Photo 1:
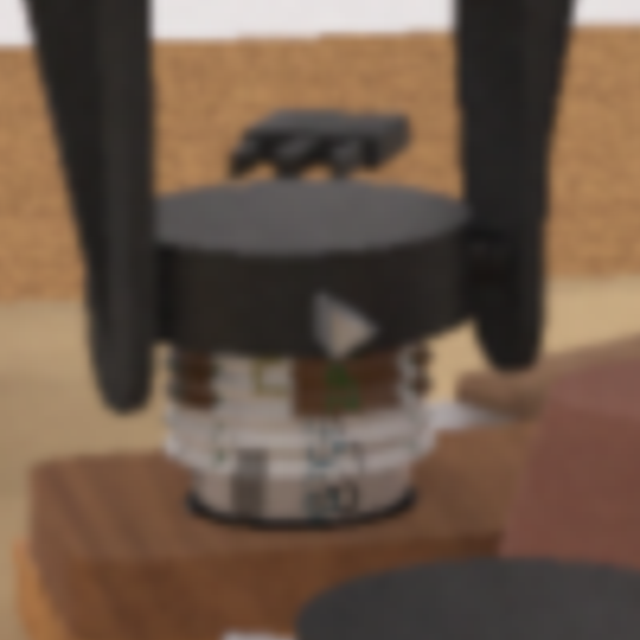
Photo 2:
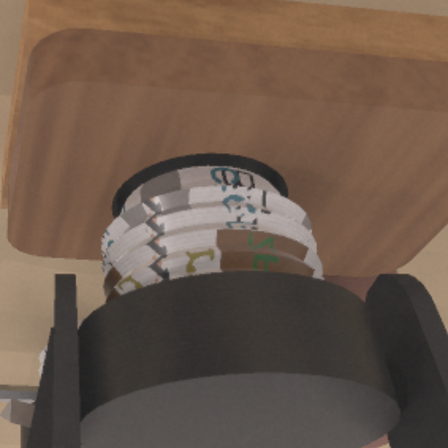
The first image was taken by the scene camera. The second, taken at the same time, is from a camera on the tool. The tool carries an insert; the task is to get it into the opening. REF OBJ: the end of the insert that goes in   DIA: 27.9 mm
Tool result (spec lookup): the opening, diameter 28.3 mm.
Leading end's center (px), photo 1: (300, 490)
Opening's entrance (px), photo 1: (301, 498)
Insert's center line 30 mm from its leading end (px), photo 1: (296, 259)
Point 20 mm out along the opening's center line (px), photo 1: (298, 345)
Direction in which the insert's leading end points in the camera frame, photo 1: [0.02, 0.99, 0.12]
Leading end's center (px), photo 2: (199, 210)
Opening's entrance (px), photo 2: (198, 204)
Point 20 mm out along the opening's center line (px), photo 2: (216, 314)
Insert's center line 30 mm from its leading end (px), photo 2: (227, 387)
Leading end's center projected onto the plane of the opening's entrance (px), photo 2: (198, 204)
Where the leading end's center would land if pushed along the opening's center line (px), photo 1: (300, 498)
